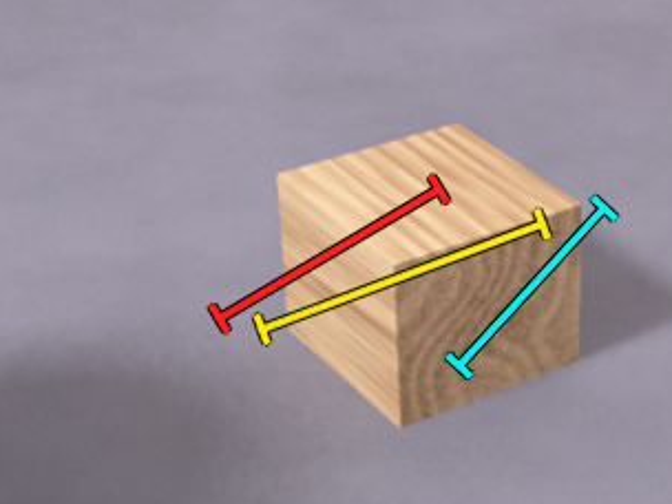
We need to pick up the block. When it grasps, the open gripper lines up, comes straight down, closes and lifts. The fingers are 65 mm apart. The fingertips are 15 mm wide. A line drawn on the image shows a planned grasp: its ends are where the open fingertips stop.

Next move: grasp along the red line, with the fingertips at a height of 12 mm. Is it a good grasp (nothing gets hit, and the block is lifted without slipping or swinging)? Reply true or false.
false
